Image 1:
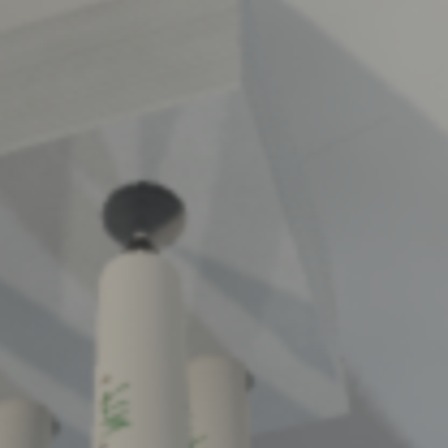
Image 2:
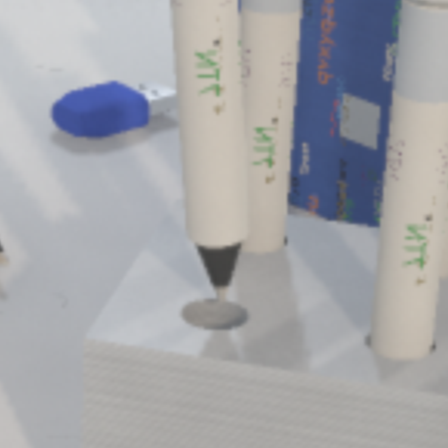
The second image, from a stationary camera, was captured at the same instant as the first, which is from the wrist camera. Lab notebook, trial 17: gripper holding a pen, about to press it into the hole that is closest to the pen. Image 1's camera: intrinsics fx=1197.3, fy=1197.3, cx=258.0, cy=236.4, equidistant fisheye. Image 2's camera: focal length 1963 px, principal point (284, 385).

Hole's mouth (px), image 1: (144, 217)
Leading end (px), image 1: (140, 234)
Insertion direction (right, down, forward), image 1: [-0.03, -0.59, 0.81]
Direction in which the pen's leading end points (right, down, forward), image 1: [-0.09, -0.50, 0.86]
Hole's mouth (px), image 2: (214, 314)
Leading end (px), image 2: (222, 300)
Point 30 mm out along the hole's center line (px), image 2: (223, 146)
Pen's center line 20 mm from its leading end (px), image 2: (215, 193)
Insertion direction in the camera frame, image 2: [-0.06, 0.87, 0.48]
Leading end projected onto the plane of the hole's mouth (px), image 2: (221, 312)
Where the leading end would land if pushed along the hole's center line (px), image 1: (140, 225)
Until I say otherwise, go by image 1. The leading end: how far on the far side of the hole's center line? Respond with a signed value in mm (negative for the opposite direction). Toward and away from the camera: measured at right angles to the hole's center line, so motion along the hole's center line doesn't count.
1.4
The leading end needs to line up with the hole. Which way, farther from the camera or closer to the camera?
Closer
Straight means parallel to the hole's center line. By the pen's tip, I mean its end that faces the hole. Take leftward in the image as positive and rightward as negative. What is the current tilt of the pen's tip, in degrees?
3°
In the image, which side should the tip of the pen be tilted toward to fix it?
Right
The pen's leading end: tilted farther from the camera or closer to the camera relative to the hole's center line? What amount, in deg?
6° farther
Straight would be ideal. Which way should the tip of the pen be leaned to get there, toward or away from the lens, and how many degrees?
Toward the lens, 6°
